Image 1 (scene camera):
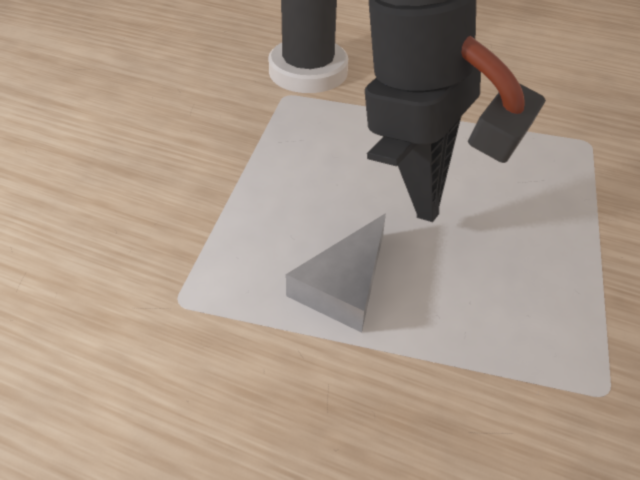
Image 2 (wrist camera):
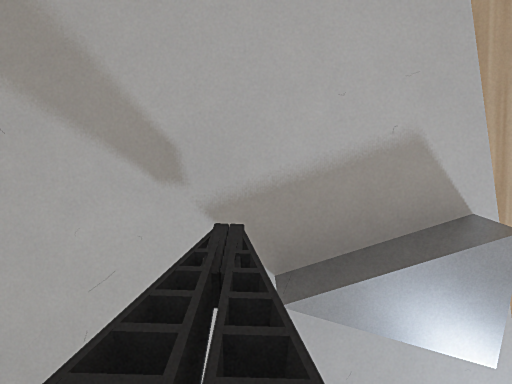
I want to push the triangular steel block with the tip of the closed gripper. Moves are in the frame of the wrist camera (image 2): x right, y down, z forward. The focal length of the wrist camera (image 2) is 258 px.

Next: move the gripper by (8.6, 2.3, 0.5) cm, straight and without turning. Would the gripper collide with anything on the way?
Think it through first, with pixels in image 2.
Path of the gripper's tip: (229, 238) to (417, 287)
Height above the table: 2.0 cm to 2.0 cm
After 4.2 cm, a finger hits the triangular steel block at (338, 288).
Answer: Yes
